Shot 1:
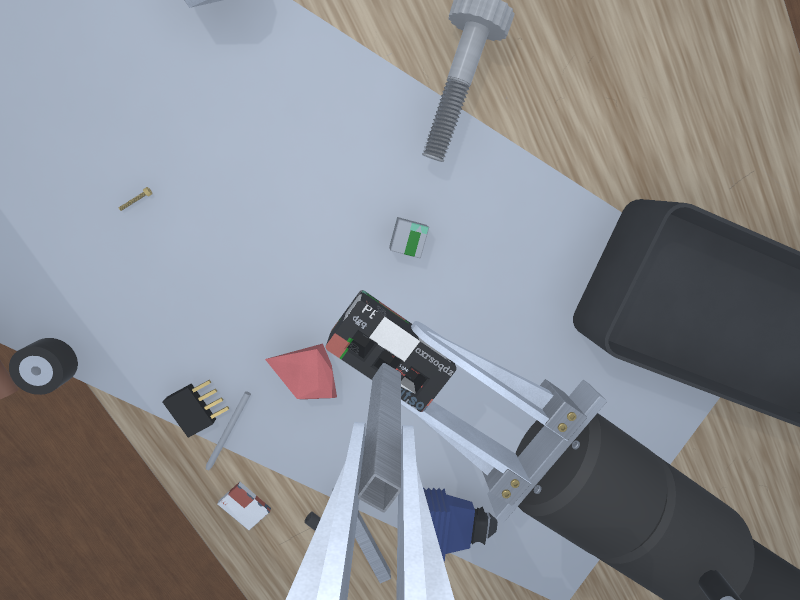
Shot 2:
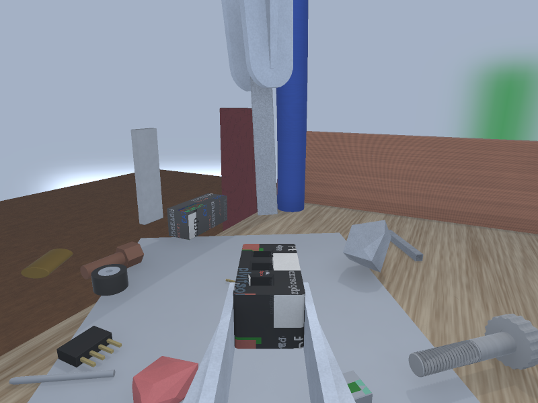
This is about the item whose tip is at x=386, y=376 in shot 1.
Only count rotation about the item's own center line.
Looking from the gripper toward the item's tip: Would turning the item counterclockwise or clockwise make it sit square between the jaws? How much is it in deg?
29 degrees counterclockwise
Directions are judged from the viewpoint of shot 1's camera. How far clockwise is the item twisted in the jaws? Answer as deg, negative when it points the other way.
29
